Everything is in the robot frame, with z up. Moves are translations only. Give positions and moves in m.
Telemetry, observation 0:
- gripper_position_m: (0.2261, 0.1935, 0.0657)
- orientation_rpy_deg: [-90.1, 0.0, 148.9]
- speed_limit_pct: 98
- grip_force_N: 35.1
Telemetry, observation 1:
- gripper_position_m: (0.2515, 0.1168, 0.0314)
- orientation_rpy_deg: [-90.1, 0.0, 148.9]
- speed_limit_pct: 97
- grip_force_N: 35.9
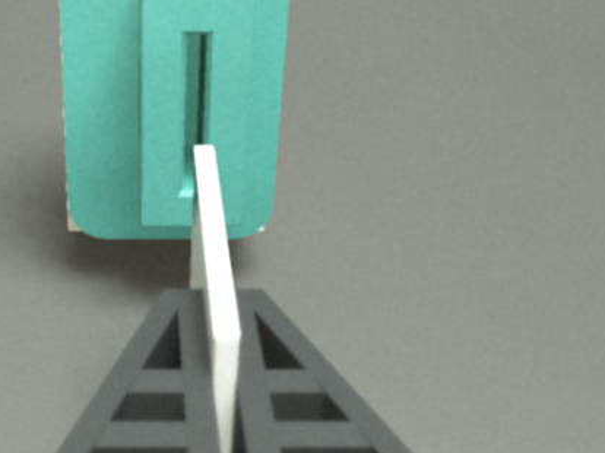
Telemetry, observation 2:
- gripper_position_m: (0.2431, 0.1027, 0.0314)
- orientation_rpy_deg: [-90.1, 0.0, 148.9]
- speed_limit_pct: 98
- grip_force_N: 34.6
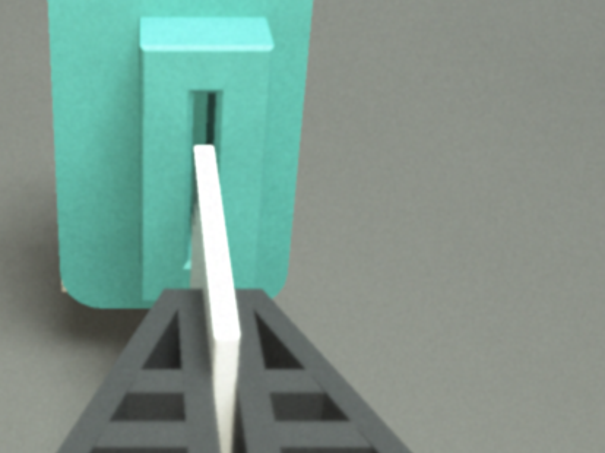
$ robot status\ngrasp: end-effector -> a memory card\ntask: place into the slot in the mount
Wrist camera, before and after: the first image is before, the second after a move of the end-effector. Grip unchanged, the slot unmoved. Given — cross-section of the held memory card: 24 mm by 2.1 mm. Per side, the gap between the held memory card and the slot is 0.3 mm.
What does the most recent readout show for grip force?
34.6 N

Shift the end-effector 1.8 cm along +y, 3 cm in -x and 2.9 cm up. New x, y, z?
(0.2131, 0.1207, 0.0604)

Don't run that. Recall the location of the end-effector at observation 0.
(0.2261, 0.1935, 0.0657)
